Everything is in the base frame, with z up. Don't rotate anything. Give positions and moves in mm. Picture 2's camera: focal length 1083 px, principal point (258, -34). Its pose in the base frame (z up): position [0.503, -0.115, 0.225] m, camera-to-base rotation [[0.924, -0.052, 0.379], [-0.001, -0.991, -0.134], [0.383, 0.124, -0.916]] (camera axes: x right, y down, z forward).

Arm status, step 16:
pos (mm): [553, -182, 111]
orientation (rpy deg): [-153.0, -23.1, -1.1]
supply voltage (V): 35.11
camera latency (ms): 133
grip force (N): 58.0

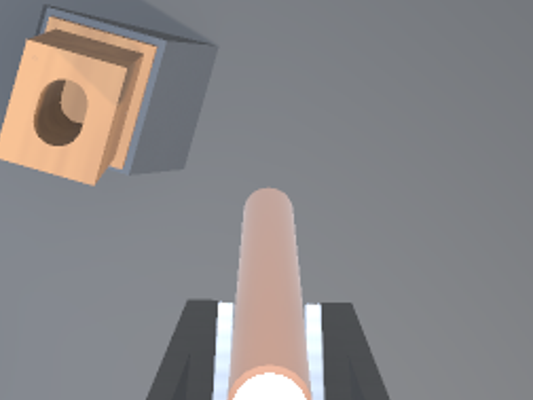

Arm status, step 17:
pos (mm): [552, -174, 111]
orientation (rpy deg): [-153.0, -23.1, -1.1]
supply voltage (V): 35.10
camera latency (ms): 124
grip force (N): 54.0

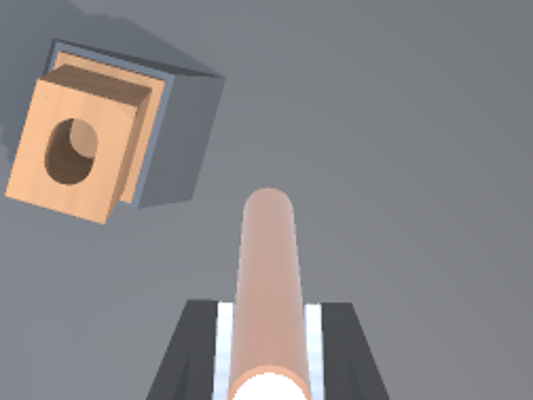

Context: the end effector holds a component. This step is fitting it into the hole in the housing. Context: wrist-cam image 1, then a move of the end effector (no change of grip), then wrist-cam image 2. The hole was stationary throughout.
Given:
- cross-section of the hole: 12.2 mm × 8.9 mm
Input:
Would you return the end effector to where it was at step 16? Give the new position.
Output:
[553, -182, 111]
